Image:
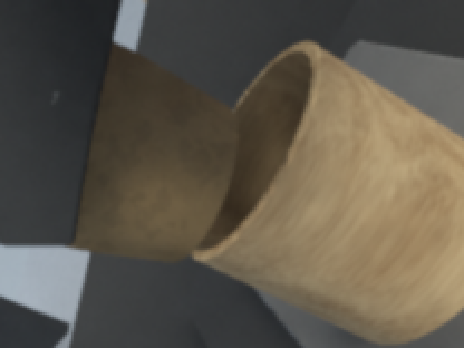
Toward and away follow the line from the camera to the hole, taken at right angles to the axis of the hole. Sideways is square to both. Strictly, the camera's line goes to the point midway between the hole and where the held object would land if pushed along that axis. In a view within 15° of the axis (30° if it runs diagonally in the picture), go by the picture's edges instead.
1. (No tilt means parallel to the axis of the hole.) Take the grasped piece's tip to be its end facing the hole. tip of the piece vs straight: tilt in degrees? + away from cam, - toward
+6.7°

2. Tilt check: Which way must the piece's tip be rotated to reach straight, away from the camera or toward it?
The tip must be rotated 6.7° toward the camera.

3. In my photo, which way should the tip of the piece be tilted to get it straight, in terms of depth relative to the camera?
Toward the camera

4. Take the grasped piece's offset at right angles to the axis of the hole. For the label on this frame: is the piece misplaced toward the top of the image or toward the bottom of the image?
Bottom

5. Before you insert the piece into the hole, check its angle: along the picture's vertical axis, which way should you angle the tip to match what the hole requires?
Down

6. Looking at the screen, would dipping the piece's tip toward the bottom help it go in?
Yes

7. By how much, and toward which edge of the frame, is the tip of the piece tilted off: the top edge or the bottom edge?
6.4° toward the top edge

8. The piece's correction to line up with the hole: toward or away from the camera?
Toward

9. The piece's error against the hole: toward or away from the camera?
Away

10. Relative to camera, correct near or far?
Near
